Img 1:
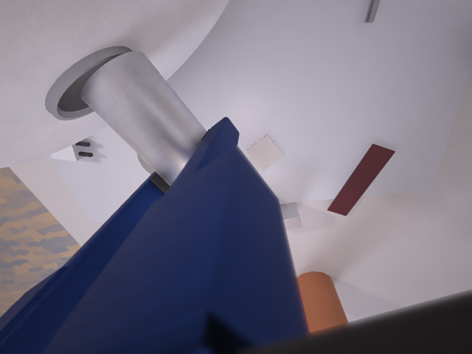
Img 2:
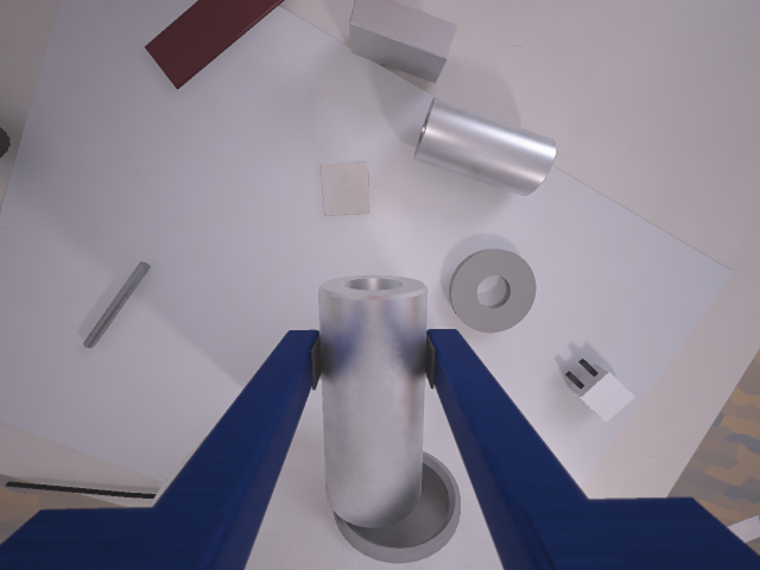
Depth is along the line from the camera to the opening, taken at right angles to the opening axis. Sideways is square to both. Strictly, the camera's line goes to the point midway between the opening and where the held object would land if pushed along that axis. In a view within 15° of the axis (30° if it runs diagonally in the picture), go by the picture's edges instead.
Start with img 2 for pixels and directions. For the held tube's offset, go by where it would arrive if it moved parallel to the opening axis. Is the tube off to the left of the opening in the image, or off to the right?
It's off to the left.

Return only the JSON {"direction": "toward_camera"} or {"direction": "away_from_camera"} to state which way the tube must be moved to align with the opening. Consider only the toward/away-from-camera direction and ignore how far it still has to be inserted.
{"direction": "toward_camera"}
